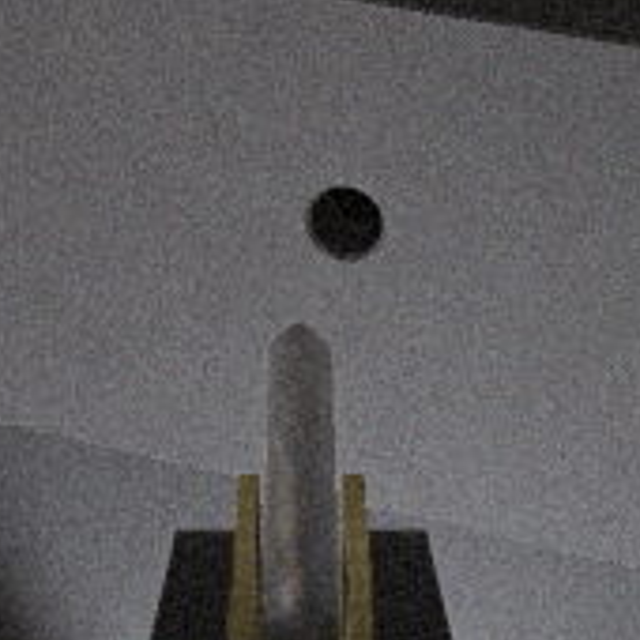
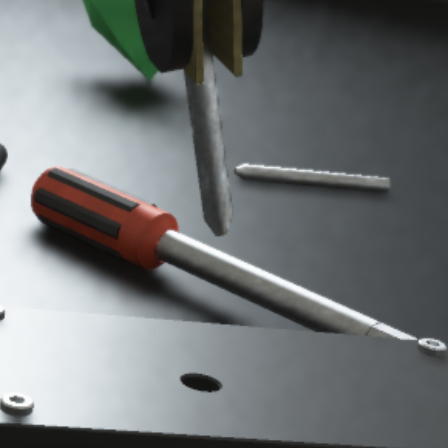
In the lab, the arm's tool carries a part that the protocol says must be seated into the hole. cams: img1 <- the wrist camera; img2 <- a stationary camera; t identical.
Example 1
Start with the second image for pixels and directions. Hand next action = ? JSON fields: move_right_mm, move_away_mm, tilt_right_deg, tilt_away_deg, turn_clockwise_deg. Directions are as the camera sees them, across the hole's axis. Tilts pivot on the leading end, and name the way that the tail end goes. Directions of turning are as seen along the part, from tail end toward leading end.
{"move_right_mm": 2.0, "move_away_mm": 5.0, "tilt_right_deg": 19, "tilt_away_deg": -4, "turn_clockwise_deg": 0}

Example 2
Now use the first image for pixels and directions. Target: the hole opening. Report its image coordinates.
(345, 222)

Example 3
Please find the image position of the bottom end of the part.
(298, 332)

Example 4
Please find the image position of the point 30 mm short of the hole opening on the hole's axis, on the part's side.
(240, 385)

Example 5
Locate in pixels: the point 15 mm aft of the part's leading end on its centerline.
(299, 478)

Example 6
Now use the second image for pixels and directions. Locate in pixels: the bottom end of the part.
(220, 234)

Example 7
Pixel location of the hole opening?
(201, 382)

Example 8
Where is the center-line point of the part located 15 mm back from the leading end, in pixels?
(208, 141)

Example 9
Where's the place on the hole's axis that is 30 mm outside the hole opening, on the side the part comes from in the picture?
(237, 216)

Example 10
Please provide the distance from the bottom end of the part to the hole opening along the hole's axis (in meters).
0.0280

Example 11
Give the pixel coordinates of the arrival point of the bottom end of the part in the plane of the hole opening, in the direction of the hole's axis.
(187, 391)

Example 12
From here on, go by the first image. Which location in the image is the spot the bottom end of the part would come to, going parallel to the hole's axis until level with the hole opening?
(388, 187)

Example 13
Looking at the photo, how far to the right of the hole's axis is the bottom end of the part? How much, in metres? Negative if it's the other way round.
+0.0038

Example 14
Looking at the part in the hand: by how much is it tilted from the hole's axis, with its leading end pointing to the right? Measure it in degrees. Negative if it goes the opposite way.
-16

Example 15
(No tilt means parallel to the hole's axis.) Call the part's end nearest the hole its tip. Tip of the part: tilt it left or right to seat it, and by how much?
Right by 16°
